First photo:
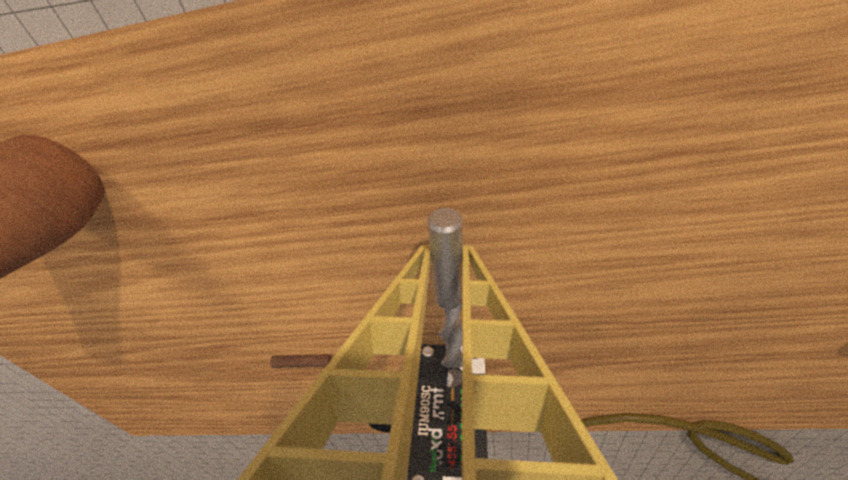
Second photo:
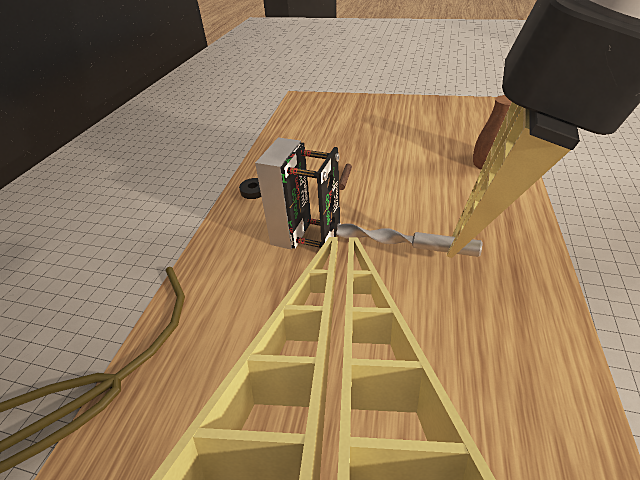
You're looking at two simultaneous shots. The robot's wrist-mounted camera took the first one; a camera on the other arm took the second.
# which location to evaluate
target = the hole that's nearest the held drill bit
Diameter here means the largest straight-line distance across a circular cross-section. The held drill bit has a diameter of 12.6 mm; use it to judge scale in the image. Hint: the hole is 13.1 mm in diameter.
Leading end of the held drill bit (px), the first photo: (452, 363)
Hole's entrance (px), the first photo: (451, 375)
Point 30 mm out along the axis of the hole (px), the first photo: (451, 345)
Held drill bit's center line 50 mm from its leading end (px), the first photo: (449, 312)
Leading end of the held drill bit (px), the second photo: (338, 229)
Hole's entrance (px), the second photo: (332, 224)
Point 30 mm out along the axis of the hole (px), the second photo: (367, 231)
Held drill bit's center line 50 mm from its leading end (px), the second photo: (399, 237)
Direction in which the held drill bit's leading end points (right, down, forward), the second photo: [-0.94, -0.14, 0.32]
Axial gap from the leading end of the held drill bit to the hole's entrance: 0.0055 m
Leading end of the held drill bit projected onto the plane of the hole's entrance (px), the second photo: (332, 228)
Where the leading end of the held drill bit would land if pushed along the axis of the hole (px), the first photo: (452, 368)

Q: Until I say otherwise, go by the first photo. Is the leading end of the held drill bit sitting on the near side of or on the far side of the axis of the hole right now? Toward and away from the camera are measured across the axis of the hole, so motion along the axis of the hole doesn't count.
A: Far side

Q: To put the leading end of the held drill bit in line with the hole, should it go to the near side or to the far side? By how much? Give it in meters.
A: Near side, 0.0043 m

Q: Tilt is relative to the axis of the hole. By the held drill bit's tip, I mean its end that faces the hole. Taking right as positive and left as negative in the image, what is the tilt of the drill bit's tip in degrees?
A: 1.5°

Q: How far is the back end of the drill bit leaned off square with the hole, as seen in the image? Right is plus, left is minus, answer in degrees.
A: -1.5°

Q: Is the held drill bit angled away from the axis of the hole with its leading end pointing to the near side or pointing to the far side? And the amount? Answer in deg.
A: Far side, 3.4 degrees

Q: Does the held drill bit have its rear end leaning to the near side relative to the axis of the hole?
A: Yes
